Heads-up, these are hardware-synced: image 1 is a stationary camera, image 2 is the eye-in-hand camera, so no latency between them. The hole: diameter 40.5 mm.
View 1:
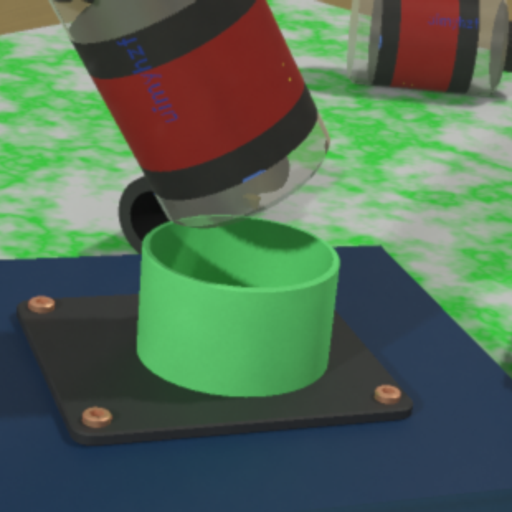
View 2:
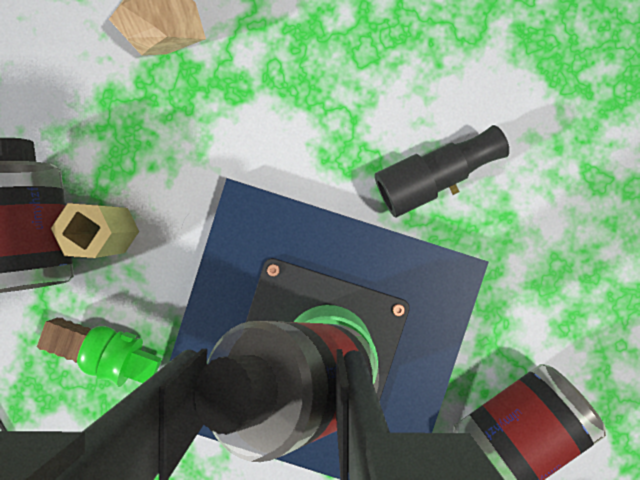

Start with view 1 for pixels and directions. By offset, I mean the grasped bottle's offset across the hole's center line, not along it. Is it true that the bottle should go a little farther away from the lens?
No
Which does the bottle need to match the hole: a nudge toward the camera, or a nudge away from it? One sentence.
It needs a nudge toward the camera.
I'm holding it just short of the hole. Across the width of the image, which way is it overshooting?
To the right.
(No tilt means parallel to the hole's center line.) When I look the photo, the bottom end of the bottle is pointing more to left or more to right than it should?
right
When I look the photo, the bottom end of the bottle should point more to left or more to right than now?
left
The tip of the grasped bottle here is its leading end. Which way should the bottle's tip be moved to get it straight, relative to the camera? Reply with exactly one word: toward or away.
toward
